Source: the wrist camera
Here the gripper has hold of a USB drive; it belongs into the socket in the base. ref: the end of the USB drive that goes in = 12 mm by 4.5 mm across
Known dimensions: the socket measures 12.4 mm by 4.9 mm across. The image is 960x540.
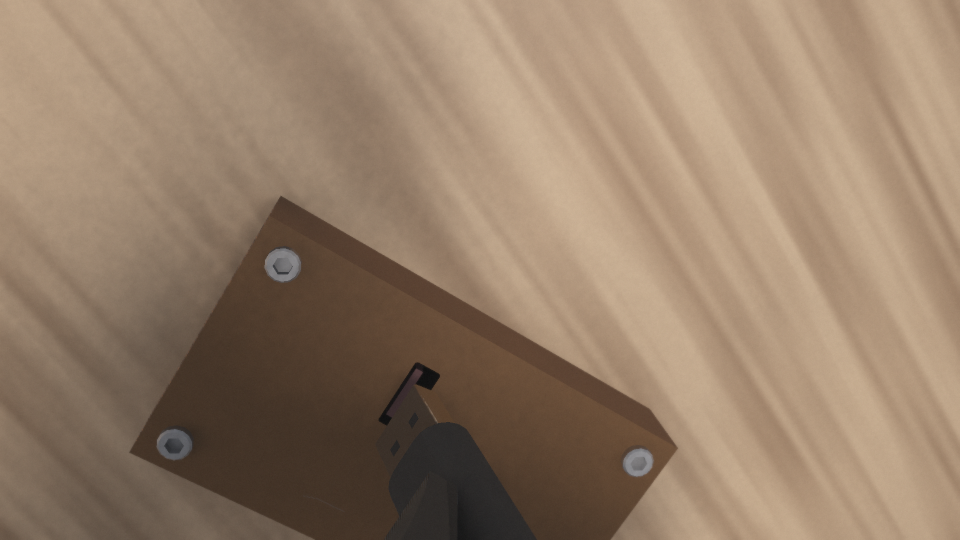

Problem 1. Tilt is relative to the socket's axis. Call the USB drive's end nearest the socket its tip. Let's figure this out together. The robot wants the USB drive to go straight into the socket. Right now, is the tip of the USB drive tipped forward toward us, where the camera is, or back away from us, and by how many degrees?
Forward toward us, 10 degrees.

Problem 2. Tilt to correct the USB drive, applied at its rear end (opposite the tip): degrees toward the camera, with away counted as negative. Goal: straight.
10°

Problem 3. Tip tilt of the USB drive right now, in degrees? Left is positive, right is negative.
+14°

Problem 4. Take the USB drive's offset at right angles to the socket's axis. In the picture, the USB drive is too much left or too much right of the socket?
Too much left
